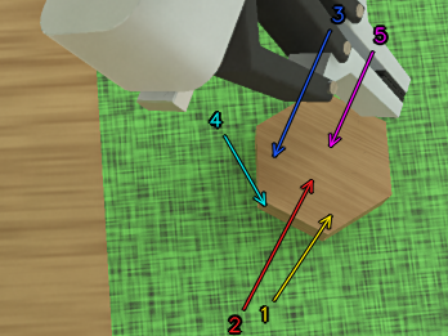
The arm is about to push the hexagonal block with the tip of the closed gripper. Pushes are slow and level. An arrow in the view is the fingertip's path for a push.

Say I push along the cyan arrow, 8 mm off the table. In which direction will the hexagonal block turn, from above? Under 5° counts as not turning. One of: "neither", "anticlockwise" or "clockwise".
anticlockwise
